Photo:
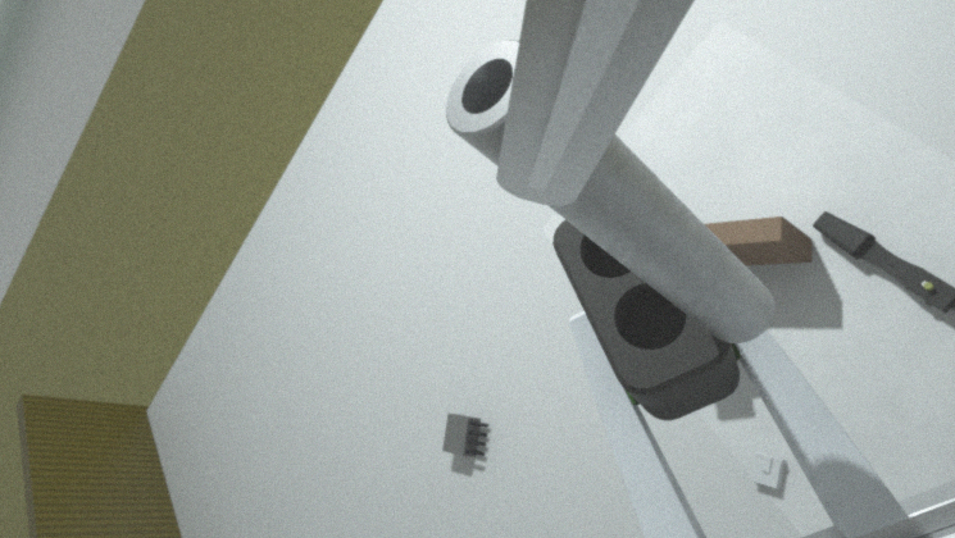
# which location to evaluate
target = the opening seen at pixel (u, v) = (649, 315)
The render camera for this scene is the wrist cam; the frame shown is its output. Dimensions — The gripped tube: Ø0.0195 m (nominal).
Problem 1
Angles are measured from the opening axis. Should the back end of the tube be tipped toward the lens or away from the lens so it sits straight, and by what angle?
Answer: Toward the lens, 9°
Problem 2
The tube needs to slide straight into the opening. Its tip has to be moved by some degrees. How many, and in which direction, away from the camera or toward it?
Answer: 9 degrees, away from the camera.
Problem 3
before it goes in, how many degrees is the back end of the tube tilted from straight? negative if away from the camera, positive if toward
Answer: -9°
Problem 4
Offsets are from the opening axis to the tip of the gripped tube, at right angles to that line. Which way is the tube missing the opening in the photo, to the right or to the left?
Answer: It's missing it to the right.
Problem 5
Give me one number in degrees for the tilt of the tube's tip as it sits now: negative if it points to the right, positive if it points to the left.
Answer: -14°
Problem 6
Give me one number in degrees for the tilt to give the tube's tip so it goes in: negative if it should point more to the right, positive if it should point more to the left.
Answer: +14°
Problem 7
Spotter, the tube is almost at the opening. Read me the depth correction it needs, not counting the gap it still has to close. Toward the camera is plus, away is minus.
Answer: -7.8 mm
